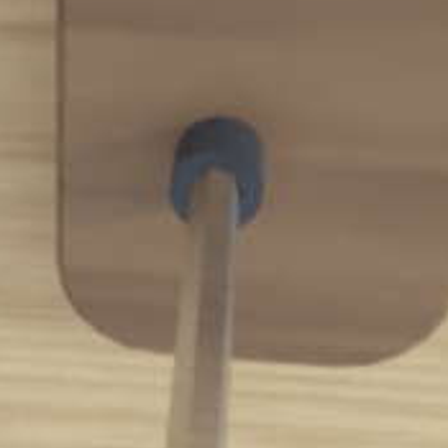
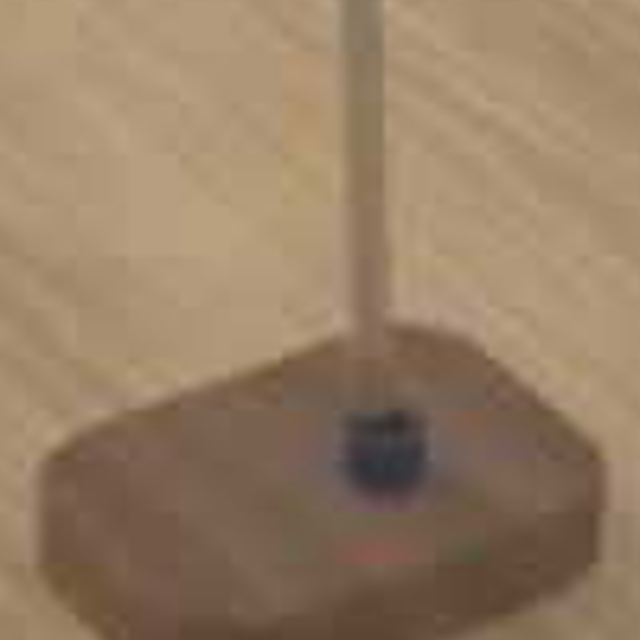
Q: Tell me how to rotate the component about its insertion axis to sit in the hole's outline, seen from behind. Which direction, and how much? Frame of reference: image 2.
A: Counterclockwise, 13 degrees
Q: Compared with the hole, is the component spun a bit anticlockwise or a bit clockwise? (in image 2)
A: clockwise
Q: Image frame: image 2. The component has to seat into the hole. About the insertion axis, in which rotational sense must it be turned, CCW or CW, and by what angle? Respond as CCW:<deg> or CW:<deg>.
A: CCW:13
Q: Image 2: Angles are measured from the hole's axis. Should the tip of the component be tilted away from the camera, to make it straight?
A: No
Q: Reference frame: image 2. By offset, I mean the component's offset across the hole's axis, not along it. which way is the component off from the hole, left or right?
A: left
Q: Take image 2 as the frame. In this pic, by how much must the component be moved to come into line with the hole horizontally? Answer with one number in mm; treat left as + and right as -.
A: -1.2 mm
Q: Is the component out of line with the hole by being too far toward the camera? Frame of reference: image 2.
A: Yes
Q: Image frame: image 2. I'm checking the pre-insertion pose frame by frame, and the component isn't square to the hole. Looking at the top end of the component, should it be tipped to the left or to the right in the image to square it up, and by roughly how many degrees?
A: To the right, about 4°
